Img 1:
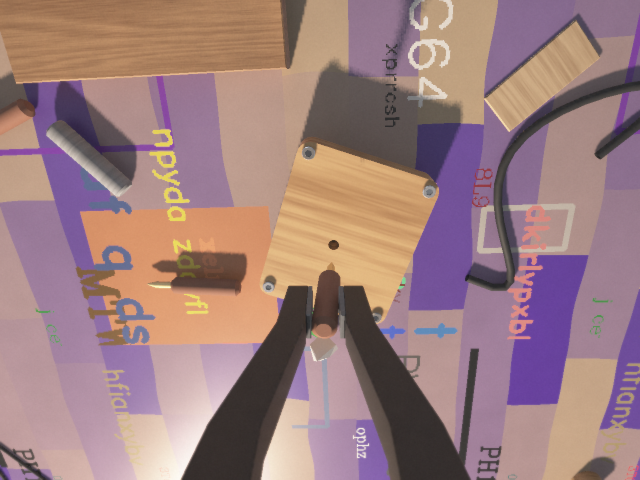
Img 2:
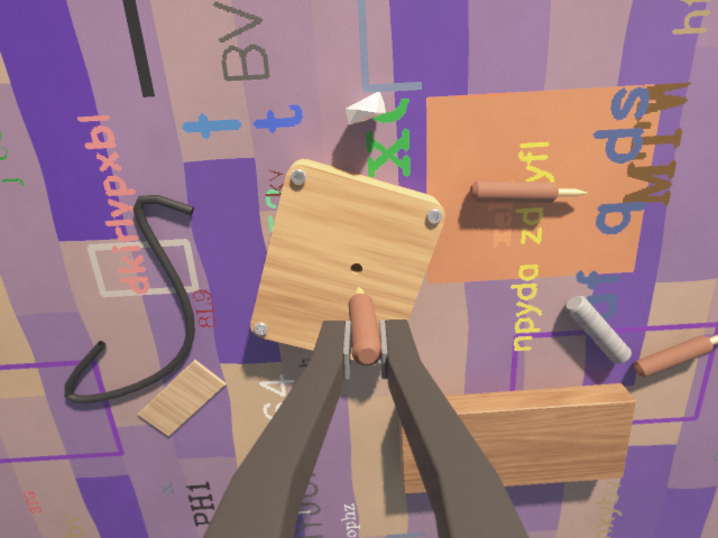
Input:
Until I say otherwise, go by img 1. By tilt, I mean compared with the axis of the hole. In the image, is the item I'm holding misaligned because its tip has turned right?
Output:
Yes

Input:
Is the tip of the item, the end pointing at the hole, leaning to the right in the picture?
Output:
Yes

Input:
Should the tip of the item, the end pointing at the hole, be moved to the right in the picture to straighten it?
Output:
No
